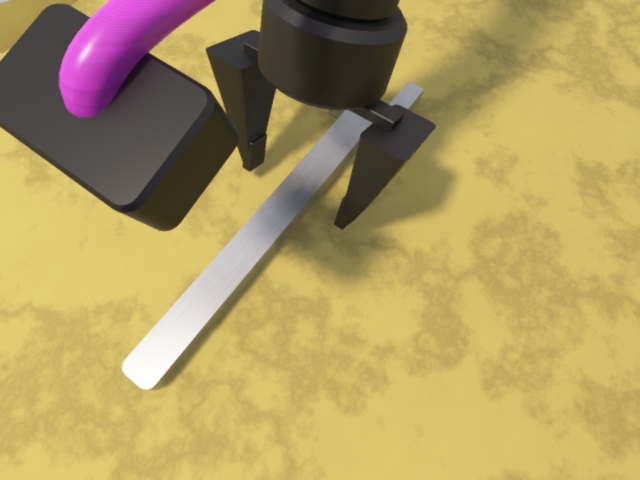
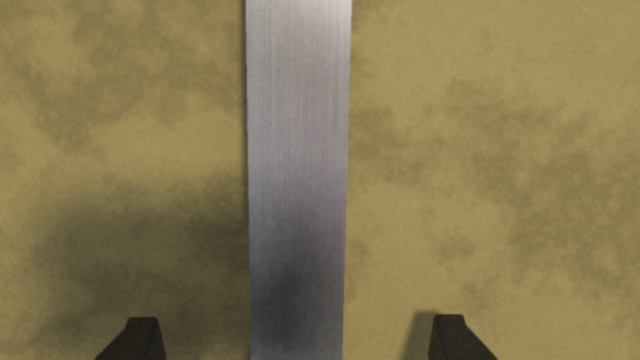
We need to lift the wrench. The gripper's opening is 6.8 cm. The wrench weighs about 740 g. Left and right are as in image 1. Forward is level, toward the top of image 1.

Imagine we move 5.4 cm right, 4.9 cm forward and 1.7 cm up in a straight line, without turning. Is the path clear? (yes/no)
yes
